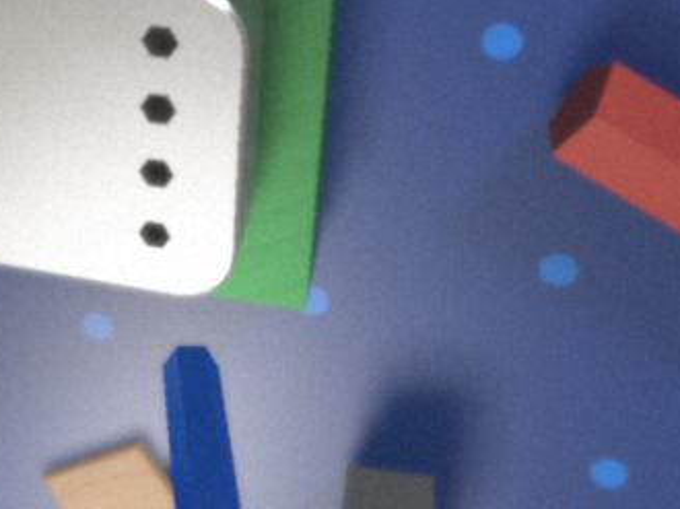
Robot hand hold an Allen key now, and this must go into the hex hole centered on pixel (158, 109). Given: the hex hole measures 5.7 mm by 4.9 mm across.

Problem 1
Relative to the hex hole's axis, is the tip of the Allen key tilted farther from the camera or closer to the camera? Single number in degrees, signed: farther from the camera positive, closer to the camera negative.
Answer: +7
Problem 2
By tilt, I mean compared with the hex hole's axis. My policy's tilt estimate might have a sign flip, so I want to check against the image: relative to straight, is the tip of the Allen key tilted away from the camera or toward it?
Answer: The tip is tilted away from the camera.
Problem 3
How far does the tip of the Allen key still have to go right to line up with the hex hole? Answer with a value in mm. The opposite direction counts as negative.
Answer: -14.4
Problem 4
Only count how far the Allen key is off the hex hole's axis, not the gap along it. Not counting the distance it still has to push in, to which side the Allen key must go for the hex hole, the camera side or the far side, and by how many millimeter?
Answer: To the far side, 12.0 mm.
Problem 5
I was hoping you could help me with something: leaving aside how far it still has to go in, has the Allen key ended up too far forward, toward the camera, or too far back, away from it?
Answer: forward
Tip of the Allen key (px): [190, 364]
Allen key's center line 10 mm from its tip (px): [199, 436]
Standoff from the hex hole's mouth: 63.7 mm
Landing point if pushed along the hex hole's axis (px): [280, 80]
